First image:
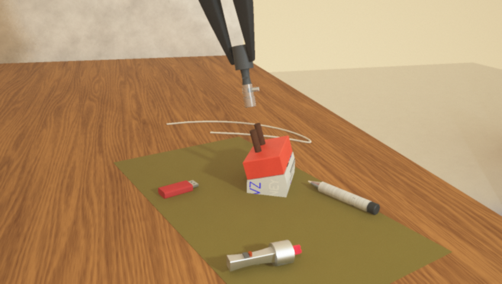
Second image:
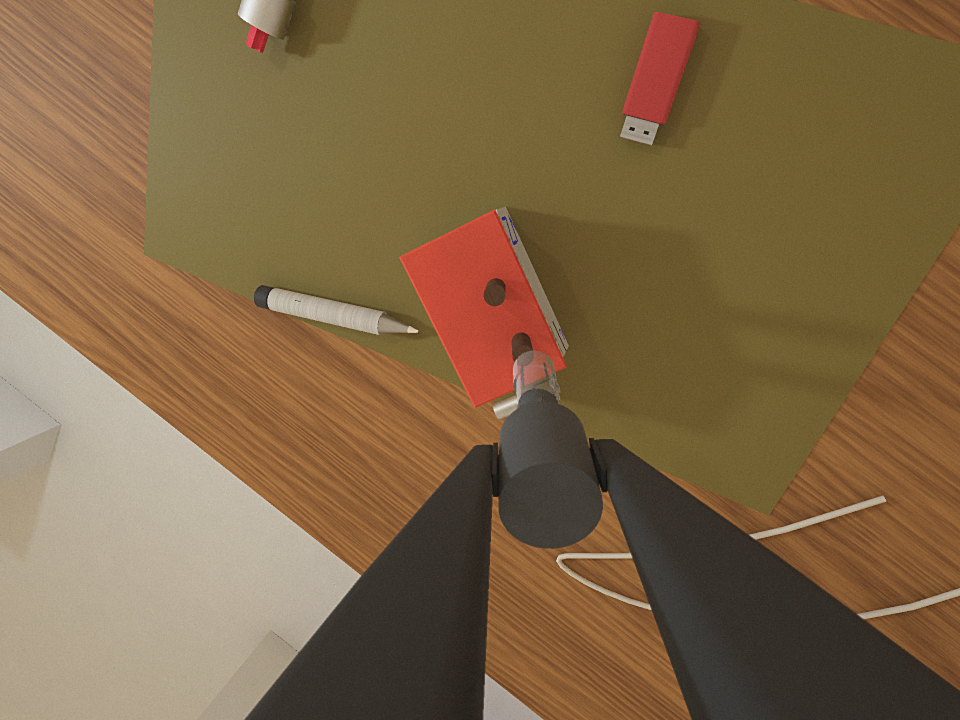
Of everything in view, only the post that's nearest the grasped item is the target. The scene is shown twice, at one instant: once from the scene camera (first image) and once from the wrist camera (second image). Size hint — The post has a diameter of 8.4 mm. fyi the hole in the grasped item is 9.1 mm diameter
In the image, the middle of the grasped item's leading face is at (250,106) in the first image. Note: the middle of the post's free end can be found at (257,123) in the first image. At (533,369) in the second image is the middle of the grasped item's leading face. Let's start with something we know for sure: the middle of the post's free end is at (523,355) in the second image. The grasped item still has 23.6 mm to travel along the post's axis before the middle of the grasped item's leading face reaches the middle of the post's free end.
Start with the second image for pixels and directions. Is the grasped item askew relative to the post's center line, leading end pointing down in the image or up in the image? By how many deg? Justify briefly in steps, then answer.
Leading end at (533,369)
50 mm back along its center line: (542,444)
If it were straight, that would be at (542,415)
The difference has a component of 30.2 px down in the image
At about 3.59 px/mm, that's 30.2 / 3.59 = 8.4 mm
Its rear end leans asin(8.4 / 50) = 10° that way, so its leading end points up in the image
Answer: Up, 10°

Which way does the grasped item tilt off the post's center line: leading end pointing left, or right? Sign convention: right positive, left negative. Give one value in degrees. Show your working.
Leading end at (533,369)
50 mm back along its center line: (542,444)
If it were straight, that would be at (542,415)
The difference has a component of 0.8 px right
At about 3.81 px/mm, that's 0.8 / 3.81 = 0.2 mm
Its rear end leans asin(0.2 / 50) = 0° that way
Answer: 0

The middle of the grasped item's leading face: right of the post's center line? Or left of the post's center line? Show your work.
Leading end at (533,369), post at (523,355)
Gap along the axis ≈ 23.6 mm
Pushed straight on, it lands at (530,354)
Its miss has a component of 7.5 px right
Scale that way ≈ 2.57 px/mm
Offset = 7.5 / 2.57 = 2.9 mm
Answer: Right

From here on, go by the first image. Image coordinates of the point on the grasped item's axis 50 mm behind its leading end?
(244,67)

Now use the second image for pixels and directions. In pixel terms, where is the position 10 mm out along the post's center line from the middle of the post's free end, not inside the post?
(523,361)

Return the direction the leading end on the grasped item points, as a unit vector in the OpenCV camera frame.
[0.04, -0.38, 0.92]

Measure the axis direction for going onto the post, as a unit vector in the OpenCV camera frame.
[0.04, -0.22, 0.97]

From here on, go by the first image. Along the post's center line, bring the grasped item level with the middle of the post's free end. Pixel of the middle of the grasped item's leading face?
(255,124)

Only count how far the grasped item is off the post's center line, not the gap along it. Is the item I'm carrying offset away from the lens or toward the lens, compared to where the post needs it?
It's offset away from the lens.

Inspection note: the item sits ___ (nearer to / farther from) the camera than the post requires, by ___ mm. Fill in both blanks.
Farther from, 1.6 mm
